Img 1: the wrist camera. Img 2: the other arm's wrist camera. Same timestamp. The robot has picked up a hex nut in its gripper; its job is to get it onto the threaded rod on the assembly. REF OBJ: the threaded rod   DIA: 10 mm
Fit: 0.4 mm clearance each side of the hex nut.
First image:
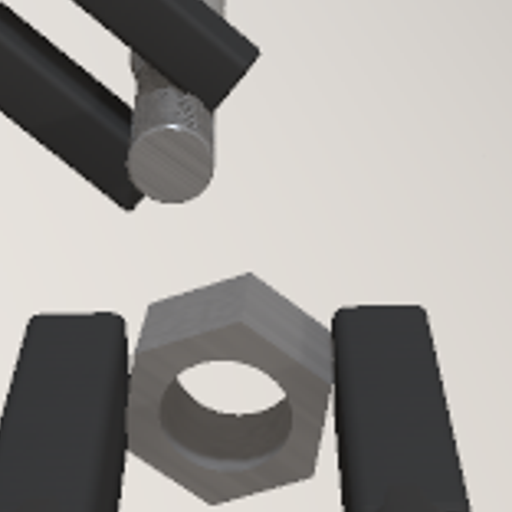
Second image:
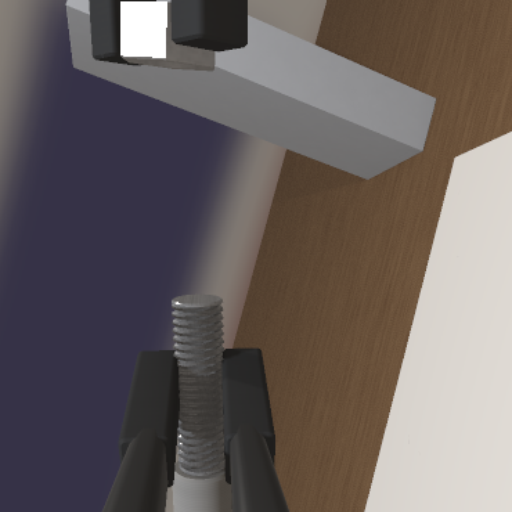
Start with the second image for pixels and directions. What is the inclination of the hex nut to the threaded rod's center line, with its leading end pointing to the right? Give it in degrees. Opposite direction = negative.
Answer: -4
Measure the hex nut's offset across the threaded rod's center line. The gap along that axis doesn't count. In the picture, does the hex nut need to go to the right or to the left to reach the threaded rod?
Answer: It needs to go to the right.
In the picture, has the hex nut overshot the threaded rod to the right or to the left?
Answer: It has overshot to the left.
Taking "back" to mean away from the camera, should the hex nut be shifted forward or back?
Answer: forward
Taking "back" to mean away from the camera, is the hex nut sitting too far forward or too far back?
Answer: too far back
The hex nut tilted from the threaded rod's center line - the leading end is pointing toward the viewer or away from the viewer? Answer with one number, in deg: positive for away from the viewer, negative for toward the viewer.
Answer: 5
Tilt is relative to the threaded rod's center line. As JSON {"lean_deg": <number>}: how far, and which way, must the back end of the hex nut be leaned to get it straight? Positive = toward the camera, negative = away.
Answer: {"lean_deg": -5}
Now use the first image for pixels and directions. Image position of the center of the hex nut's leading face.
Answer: x=236, y=362
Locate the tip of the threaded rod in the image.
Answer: x=171, y=166
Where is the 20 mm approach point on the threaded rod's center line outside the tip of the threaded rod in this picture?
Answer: x=166, y=245
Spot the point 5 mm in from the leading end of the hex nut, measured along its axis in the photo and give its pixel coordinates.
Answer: x=230, y=394
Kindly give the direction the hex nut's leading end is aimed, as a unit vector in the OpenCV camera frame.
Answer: [0.00, -0.50, 0.87]
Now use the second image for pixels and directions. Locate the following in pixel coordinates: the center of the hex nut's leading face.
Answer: x=169, y=64
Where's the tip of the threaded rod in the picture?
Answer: x=197, y=298
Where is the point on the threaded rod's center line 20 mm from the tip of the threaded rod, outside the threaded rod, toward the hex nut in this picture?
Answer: x=193, y=190
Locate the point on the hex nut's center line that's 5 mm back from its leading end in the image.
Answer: x=170, y=33
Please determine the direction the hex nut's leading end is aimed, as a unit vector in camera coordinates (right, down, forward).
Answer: [-0.09, 0.94, 0.33]
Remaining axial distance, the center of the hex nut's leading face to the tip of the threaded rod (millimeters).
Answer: 42 mm
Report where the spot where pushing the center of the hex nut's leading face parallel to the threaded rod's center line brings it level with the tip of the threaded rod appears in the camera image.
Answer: x=179, y=293
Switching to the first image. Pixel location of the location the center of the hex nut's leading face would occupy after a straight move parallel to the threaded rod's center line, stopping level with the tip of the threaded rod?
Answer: x=230, y=170
